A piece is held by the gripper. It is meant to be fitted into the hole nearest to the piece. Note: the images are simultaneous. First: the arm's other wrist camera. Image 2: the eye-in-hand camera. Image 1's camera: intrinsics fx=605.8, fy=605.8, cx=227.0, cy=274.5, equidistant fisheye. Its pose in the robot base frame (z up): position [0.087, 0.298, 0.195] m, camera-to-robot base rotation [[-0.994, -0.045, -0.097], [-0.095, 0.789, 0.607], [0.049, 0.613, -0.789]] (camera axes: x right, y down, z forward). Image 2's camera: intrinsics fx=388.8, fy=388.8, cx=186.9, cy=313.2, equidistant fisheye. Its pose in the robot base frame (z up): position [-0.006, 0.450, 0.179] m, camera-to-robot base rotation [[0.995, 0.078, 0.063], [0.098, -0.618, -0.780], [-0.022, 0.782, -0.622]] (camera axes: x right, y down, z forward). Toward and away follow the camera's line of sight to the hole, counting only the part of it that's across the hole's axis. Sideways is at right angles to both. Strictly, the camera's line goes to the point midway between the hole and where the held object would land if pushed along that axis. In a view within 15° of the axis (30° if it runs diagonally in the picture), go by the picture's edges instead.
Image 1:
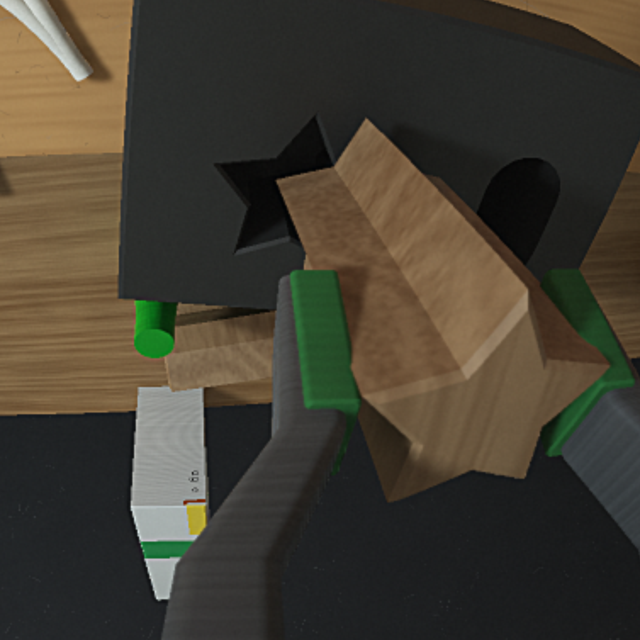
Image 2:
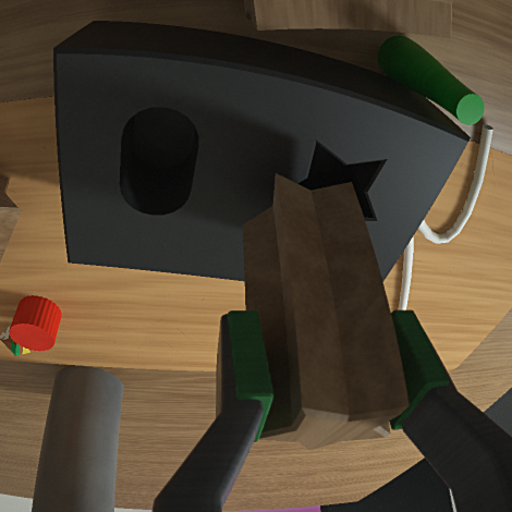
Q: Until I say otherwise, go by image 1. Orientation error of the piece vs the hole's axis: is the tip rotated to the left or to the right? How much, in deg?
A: 4° left
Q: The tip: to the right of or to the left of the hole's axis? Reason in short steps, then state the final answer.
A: Tip at [357, 201], hole at [298, 198]
Gap along the axis ≈ 8.8 mm
Pushed straight in, it lands at [349, 184]
Its miss has a component of 52.8 px to the right
Scale that way ≈ 3.74 px/mm
Offset = 52.8 / 3.74 = 14.1 mm
Answer: right
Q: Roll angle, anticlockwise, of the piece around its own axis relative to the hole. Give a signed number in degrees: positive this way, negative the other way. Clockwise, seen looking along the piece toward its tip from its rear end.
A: 7
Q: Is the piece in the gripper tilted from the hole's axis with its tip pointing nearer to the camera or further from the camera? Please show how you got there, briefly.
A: If it were straight, the piece would be seen about 34° from end-on
It's seen about 29° from end-on
Its rear end leans 34 - 29 = 5° nearer to the camera, so its tip points further from the camera
Answer: further
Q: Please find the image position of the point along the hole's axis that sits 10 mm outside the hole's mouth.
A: [304, 218]
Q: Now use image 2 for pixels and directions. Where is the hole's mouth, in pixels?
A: [333, 194]
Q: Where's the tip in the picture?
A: [302, 213]
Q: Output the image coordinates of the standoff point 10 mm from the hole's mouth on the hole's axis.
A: [340, 209]
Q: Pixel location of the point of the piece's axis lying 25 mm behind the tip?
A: [312, 267]
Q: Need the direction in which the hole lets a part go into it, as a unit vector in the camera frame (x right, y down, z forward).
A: [0.02, -0.78, 0.62]
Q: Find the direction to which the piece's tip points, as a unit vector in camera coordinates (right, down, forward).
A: [0.06, -0.85, 0.52]
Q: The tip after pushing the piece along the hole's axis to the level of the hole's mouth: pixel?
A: [298, 200]
